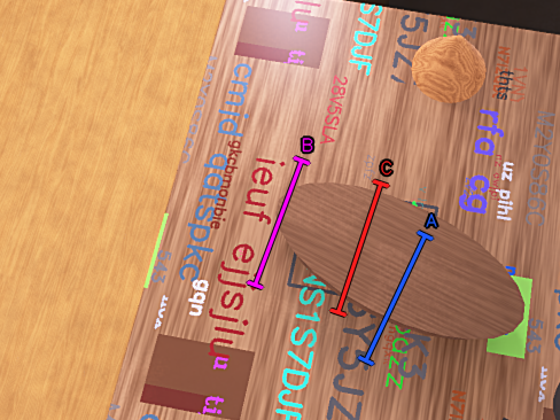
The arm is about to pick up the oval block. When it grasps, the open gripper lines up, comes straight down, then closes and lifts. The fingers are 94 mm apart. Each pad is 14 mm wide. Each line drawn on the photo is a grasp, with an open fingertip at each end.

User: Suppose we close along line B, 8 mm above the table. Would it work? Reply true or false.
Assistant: false
